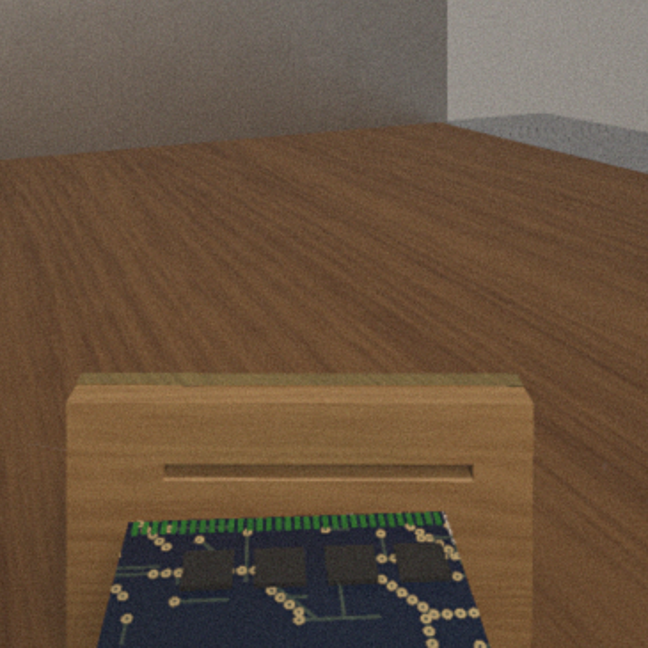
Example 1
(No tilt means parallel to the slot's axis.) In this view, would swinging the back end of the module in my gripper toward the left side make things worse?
No
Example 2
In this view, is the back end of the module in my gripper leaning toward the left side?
No
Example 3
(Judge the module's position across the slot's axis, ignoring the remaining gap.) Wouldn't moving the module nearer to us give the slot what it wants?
Yes
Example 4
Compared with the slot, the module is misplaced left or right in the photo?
Left
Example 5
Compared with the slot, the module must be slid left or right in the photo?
Right
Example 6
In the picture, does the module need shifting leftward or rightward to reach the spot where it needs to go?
It needs shifting rightward.
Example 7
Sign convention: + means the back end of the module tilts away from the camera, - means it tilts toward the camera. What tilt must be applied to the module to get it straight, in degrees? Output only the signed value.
-1.6
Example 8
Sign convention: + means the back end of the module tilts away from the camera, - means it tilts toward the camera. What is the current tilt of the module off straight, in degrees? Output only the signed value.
+1.6
